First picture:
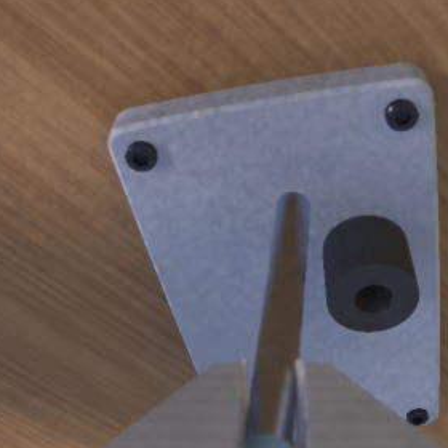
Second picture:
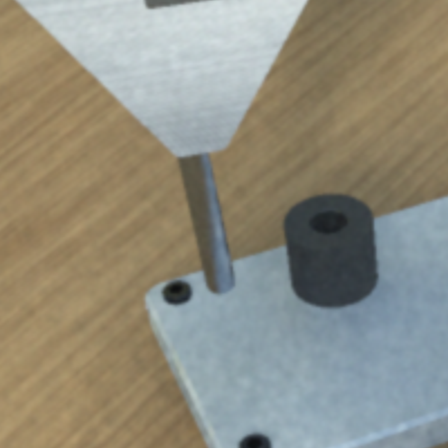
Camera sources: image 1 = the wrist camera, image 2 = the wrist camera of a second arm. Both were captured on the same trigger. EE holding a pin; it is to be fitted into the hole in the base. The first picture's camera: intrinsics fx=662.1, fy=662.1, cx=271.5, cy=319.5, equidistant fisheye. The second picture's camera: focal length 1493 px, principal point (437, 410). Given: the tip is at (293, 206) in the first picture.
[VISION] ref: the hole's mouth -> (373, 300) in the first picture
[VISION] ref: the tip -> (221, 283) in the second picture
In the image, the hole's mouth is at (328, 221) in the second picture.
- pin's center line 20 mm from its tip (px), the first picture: (283, 299)
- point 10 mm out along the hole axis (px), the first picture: (380, 344)
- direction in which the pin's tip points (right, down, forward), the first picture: [0.08, -0.69, 0.72]
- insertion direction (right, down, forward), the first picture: [0.00, -0.71, 0.70]
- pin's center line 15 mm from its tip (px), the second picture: (206, 216)
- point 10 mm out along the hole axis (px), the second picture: (323, 174)
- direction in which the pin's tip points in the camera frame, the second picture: [0.04, 0.63, 0.77]
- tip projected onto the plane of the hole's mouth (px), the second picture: (222, 293)
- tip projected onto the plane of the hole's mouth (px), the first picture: (293, 197)

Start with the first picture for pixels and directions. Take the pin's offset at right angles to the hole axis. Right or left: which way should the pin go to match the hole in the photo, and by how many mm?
Right, 10.5 mm

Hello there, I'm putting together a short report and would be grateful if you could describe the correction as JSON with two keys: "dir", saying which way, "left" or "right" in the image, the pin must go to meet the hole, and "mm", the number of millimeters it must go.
{"dir": "right", "mm": 10.5}

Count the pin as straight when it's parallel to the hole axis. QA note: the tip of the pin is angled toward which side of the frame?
Right

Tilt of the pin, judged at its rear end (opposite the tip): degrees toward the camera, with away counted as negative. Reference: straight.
2°

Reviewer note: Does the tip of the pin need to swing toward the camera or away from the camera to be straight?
The tip needs to swing 2° toward the camera.

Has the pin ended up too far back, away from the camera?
No

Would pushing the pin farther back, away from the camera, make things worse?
No
